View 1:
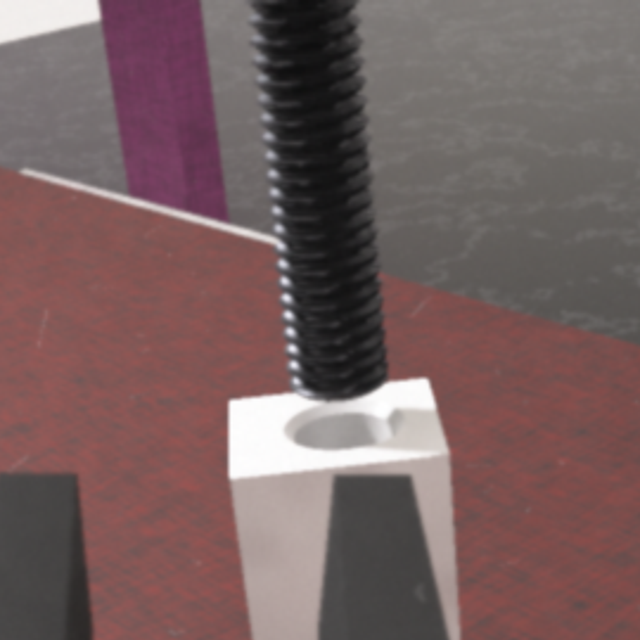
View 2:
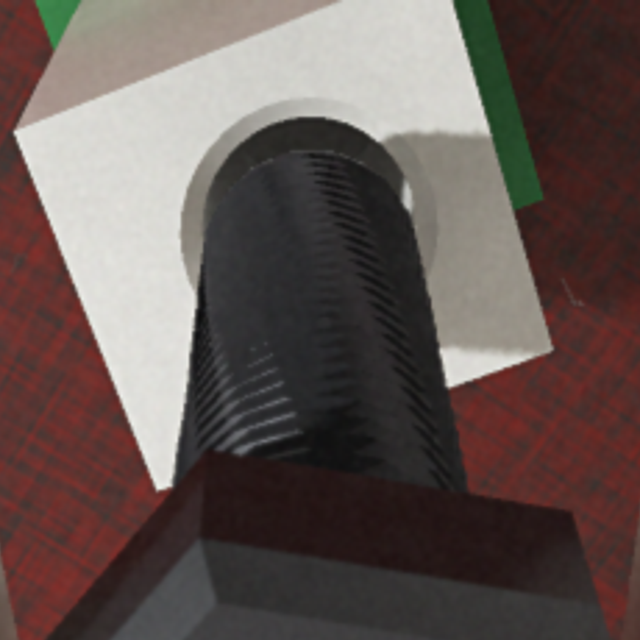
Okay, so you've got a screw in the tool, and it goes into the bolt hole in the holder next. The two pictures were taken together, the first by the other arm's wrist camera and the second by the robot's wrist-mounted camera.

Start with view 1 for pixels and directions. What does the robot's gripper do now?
It's lined up and straight, so guide it straight in.

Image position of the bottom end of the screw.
(339, 383)

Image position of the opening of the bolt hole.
(343, 424)

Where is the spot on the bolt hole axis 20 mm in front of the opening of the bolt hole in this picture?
(334, 328)

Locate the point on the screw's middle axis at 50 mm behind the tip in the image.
(314, 121)

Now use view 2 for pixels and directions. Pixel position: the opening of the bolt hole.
(308, 234)

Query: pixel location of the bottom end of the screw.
(309, 259)

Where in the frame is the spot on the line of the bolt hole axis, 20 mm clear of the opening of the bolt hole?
(310, 291)

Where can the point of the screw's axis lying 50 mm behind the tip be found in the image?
(316, 442)

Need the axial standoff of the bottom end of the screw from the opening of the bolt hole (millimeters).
8.8 mm

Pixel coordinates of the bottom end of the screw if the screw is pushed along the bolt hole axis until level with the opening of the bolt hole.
(308, 235)

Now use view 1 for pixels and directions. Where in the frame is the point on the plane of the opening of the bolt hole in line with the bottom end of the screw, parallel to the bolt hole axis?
(343, 424)

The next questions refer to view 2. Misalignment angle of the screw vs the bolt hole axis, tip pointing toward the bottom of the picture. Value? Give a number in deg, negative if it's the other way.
0

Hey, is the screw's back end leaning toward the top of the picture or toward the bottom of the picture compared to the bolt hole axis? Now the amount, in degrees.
0°

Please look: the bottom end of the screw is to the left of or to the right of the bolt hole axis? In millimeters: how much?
0.0 mm
